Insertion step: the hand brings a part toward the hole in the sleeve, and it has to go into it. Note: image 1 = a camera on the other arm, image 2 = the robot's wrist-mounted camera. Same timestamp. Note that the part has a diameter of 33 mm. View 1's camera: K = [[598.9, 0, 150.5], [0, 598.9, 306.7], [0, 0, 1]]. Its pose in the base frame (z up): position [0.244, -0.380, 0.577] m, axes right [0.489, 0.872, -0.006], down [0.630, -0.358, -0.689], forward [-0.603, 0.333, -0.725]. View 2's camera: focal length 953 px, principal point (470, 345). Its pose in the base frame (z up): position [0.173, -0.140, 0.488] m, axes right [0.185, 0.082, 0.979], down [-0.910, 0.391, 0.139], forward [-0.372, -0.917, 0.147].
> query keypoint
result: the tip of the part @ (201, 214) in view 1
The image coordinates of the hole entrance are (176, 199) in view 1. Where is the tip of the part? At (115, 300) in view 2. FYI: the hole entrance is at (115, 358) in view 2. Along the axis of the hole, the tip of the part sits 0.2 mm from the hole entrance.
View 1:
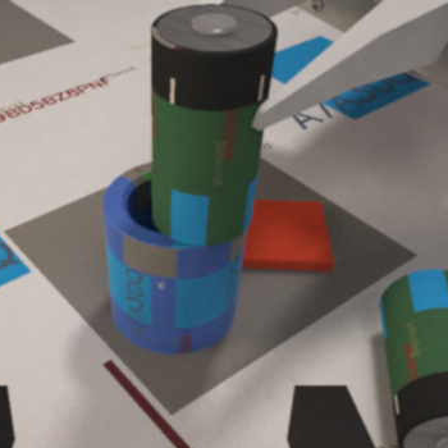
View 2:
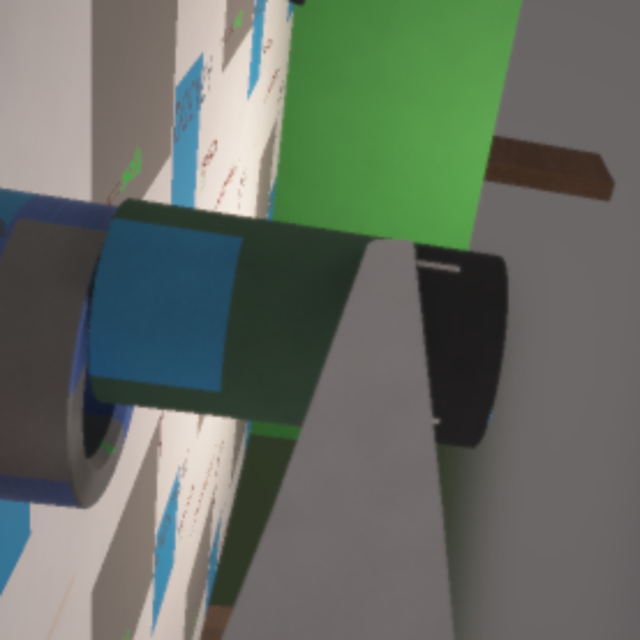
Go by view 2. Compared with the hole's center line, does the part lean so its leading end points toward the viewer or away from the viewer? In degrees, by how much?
0°
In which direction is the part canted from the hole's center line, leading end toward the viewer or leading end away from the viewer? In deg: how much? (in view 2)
0°
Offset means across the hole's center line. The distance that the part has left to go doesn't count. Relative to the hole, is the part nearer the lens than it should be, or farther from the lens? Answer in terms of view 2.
Nearer
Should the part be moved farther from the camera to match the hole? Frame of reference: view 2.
Yes
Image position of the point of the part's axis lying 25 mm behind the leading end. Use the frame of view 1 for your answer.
(205, 148)
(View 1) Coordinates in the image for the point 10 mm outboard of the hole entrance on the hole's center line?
(177, 174)
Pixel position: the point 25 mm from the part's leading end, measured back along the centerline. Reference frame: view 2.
(273, 322)
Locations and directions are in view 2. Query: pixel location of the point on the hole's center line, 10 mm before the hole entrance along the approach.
(176, 366)
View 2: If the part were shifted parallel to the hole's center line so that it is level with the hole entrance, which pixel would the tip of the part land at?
(114, 299)
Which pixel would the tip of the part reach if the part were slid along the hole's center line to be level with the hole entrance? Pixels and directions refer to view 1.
(201, 215)
